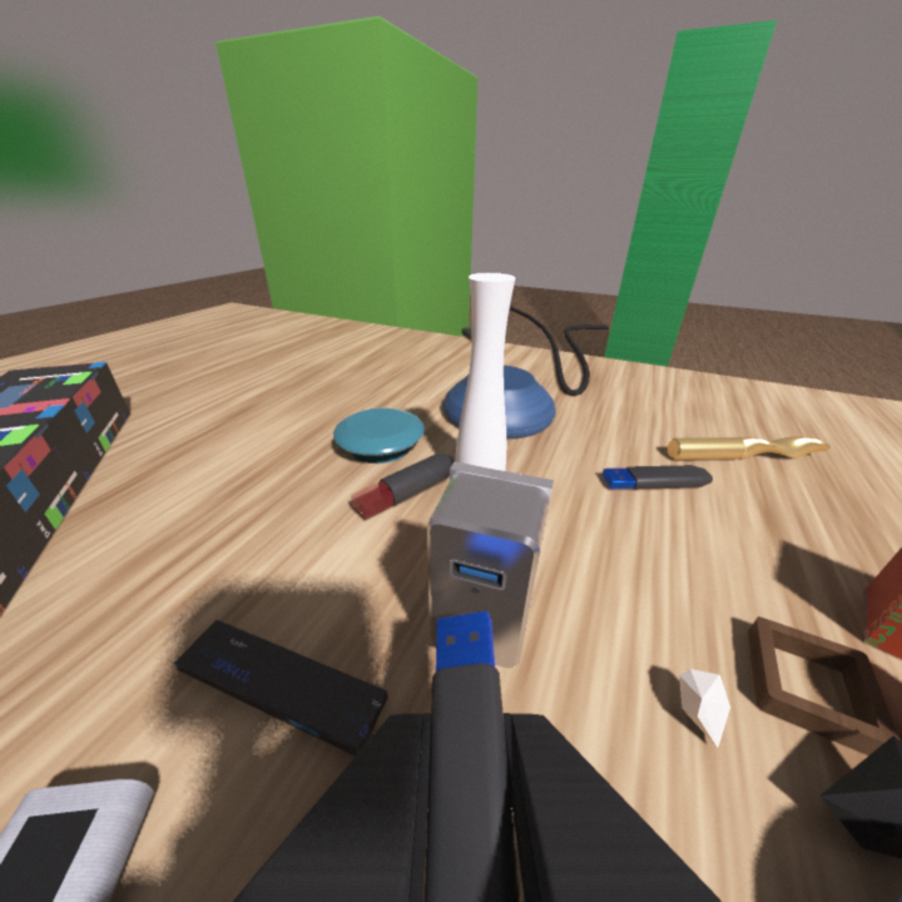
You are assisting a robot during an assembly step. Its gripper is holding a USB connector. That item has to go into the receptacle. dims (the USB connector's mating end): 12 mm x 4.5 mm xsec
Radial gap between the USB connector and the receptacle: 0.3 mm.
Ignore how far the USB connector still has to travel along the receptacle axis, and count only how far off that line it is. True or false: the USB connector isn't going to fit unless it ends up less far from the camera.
True

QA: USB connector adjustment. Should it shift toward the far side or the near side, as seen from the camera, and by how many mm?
Near side, 4 mm

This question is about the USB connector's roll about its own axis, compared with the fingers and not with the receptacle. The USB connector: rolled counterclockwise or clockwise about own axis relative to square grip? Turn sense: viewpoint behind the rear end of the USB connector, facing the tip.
Counterclockwise

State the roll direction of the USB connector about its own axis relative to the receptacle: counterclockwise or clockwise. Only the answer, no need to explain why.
Counterclockwise

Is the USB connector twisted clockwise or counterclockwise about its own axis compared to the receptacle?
Counterclockwise

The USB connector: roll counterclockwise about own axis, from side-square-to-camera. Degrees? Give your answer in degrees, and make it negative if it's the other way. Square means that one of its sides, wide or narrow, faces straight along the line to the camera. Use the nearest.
14

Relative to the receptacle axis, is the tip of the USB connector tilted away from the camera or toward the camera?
Toward

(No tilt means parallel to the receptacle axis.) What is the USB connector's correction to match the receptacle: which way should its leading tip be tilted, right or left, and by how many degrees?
Right, 18 degrees

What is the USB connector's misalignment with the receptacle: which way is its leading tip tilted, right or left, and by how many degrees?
Left, 18 degrees
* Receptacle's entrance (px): (477, 574)
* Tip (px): (464, 619)
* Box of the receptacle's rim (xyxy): [452, 561, 503, 588]
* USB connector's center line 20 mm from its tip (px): (467, 716)
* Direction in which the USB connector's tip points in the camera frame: [0.00, -0.61, 0.79]
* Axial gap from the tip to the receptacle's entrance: 10 mm
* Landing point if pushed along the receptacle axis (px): (475, 585)
